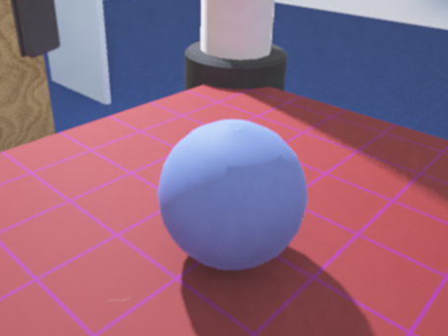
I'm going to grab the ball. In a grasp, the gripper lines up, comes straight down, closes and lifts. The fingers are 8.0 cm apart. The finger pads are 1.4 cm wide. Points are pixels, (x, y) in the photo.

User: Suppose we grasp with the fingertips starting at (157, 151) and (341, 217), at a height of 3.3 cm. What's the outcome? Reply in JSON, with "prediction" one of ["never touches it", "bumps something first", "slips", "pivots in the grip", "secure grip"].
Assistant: {"prediction": "secure grip"}
